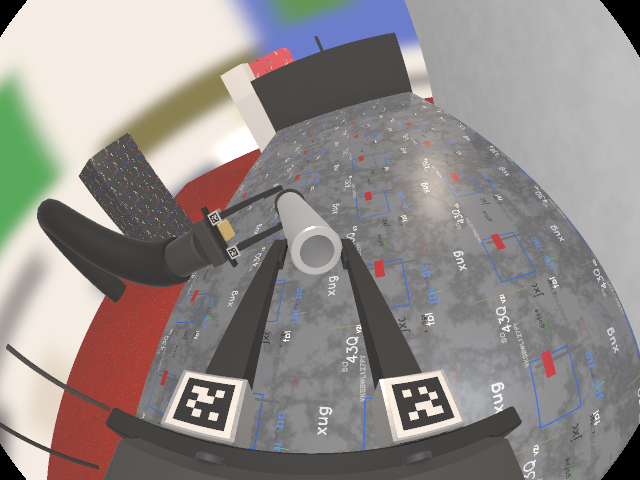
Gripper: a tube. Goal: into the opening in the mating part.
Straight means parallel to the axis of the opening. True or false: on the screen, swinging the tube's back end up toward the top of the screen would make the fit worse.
False

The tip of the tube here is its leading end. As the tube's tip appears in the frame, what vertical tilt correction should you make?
Tip tilted down

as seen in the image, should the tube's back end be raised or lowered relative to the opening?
it should be raised.

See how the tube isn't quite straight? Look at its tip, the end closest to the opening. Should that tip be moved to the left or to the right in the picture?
Right

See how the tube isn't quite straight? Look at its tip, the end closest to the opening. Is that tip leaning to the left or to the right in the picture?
Left

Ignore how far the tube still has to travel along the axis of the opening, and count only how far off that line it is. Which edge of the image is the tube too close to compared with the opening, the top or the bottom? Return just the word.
top
